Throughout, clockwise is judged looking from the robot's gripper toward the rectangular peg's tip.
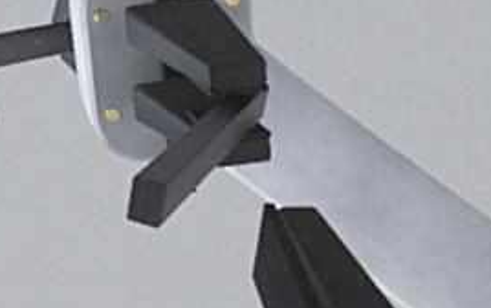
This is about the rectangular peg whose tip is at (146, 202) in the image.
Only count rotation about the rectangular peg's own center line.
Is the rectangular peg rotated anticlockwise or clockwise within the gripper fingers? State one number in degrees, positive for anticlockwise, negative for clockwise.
15

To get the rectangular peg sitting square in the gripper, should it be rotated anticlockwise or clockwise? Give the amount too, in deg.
Clockwise, 15 degrees
